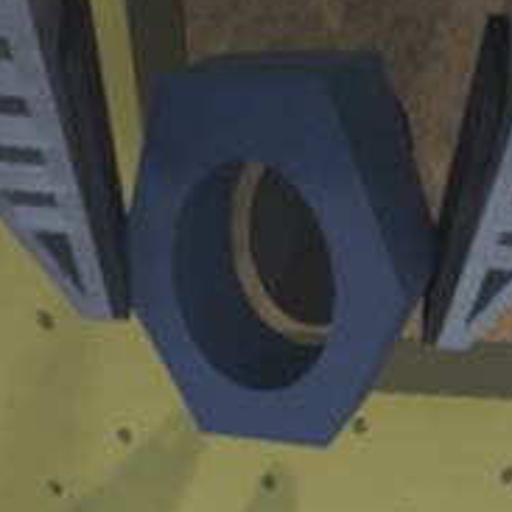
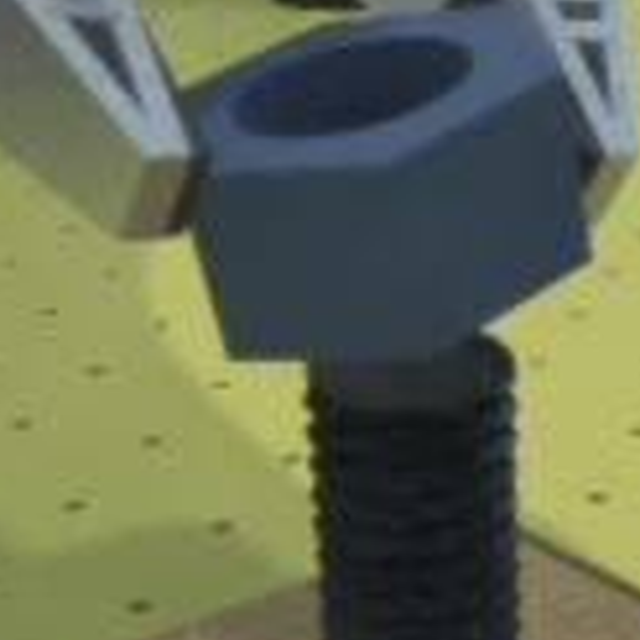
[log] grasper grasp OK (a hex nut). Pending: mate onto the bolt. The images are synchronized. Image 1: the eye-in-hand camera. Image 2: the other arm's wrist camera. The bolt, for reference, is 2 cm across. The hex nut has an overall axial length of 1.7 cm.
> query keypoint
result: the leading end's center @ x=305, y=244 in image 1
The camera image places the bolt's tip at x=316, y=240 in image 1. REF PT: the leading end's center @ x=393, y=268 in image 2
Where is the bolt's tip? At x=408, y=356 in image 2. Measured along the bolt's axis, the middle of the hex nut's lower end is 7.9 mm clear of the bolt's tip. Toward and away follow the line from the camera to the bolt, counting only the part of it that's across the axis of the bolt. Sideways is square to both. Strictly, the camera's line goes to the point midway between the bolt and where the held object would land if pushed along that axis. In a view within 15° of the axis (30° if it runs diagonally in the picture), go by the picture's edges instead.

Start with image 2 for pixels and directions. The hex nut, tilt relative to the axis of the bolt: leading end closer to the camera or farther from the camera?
farther
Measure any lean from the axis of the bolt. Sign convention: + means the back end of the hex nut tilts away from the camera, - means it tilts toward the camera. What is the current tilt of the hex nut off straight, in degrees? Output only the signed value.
-7
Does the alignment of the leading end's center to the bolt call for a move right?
yes
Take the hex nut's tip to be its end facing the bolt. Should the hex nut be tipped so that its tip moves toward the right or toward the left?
Its tip should move toward the left.
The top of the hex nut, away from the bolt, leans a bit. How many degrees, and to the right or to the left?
10° to the left
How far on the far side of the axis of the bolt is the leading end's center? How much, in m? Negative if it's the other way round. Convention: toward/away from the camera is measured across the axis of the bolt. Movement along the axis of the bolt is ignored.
0.0010
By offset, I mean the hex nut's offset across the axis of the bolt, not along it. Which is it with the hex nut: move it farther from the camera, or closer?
Move it closer to the camera, 1.0 mm.
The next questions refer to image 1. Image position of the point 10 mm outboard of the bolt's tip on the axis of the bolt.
x=304, y=264
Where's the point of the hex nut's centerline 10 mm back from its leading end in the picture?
x=275, y=268
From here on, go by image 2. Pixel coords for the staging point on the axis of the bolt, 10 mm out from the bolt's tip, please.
x=404, y=249
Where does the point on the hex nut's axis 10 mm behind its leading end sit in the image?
x=369, y=163
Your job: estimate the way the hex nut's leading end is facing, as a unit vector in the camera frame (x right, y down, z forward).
[0.21, 0.80, 0.56]
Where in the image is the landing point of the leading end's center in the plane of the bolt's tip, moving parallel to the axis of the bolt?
x=397, y=353
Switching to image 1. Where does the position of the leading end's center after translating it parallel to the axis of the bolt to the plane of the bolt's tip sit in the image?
x=314, y=226
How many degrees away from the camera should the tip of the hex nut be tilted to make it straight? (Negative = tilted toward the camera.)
7°
